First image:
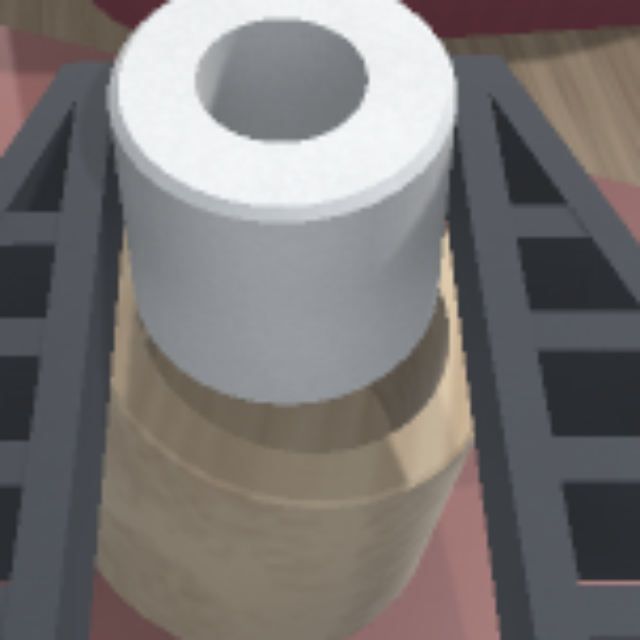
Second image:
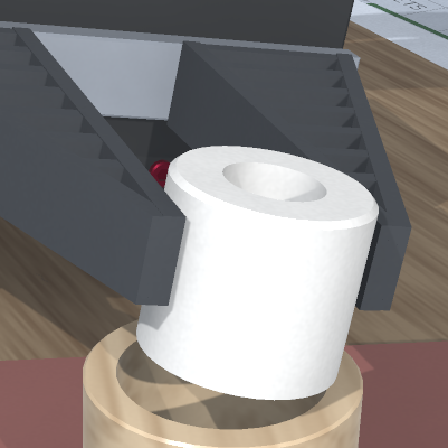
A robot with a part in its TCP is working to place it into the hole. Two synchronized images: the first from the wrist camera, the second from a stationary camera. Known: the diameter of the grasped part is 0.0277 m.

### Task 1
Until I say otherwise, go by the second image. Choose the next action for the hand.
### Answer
Tilt the part's back end 9.0° to the left and 4.6° nearer to the camera, pivoting on its leading end. Shift the part 1.9 mm to the left and 0.6 mm further from the camera. Then slide it straight in.
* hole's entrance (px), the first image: (294, 308)
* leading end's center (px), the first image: (285, 268)
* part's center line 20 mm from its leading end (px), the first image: (282, 117)
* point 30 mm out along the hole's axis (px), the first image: (357, 77)
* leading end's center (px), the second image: (236, 350)
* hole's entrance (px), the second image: (221, 372)
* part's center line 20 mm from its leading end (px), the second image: (267, 214)
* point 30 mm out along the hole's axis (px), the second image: (230, 170)
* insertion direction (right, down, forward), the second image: [0.01, 0.89, 0.45]
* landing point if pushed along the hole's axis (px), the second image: (235, 375)
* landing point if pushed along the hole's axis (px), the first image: (278, 294)
